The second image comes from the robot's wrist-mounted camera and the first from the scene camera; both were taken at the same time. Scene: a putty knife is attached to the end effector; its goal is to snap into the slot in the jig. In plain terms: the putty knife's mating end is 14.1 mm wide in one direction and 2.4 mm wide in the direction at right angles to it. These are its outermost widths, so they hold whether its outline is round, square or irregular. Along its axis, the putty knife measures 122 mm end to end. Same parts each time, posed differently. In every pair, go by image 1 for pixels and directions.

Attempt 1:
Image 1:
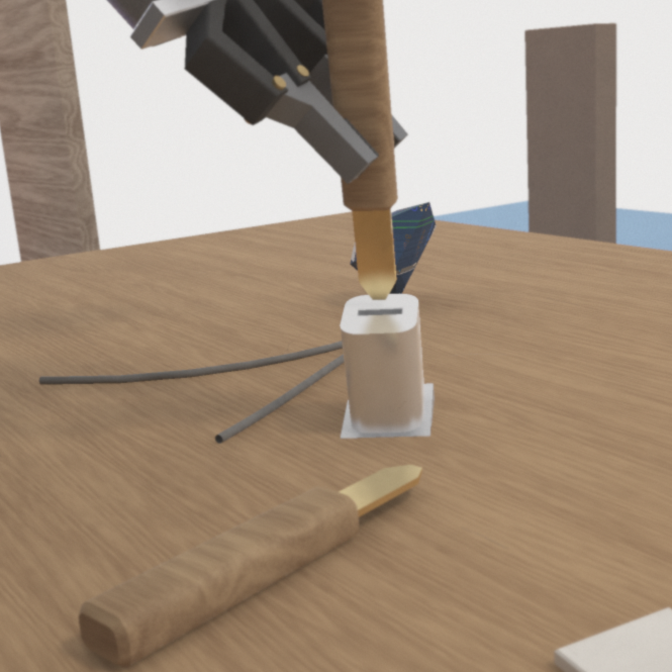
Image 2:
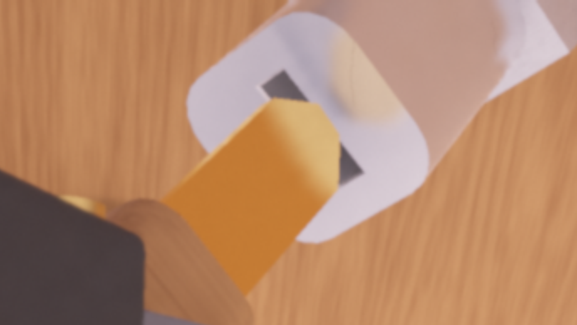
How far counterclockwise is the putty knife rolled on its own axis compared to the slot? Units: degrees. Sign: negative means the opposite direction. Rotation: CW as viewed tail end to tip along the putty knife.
-5
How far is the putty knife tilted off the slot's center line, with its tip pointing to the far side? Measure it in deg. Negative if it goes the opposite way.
0
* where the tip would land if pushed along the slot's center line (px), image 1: [379, 305]

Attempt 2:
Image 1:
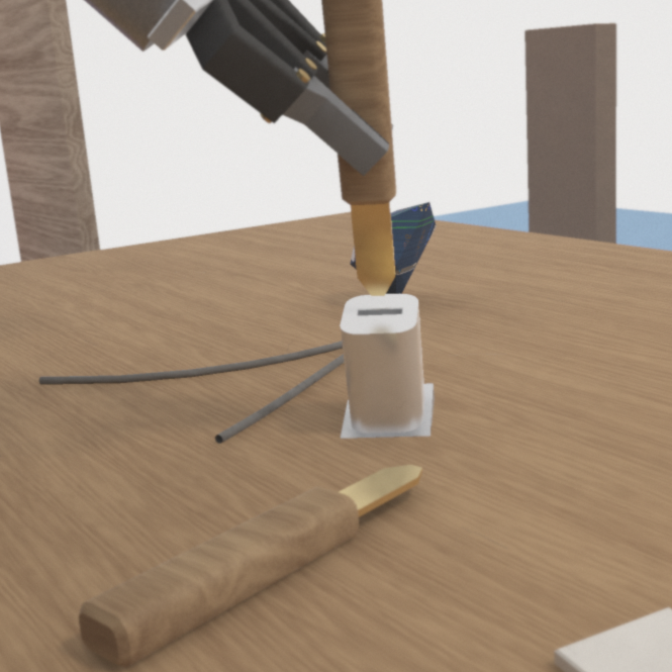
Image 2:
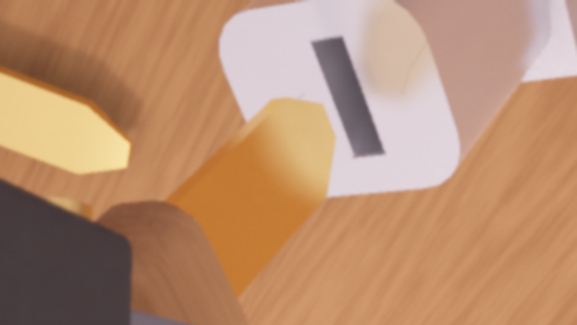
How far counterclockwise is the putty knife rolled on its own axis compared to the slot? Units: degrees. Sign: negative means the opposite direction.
0
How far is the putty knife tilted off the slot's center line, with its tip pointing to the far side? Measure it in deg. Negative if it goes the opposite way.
0
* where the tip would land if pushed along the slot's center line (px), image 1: [379, 311]
